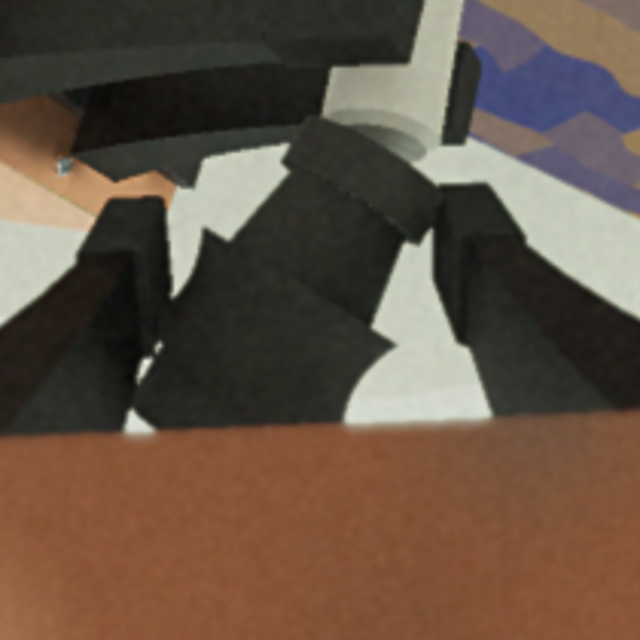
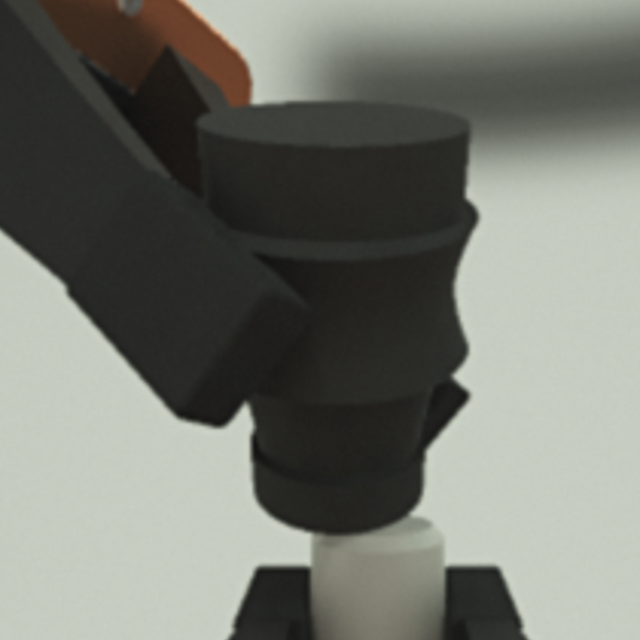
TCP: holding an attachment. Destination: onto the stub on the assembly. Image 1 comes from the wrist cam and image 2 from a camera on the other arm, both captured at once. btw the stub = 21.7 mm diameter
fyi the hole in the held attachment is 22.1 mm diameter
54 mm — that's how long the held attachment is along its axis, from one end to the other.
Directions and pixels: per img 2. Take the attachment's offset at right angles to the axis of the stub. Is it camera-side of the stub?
No.

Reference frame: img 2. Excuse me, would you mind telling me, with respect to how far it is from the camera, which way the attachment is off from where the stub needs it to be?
Too far from the camera

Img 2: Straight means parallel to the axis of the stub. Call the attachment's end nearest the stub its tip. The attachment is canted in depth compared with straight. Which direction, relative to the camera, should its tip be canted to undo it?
Toward the camera

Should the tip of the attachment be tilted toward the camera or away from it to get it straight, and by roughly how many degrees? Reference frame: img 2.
Toward the camera, 23°
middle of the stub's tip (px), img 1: (377, 145)
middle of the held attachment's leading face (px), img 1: (376, 159)
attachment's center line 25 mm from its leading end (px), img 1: (299, 285)
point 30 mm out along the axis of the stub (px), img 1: (347, 307)
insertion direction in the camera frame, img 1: [0.20, -0.92, 0.33]
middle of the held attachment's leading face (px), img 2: (339, 486)
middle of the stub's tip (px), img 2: (377, 523)
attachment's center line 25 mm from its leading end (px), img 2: (337, 341)
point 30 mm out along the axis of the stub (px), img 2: (377, 329)
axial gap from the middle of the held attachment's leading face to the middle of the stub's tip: 5.5 mm
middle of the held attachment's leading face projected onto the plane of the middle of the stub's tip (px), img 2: (339, 519)
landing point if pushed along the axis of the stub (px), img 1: (381, 129)

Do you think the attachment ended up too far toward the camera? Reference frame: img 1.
Yes
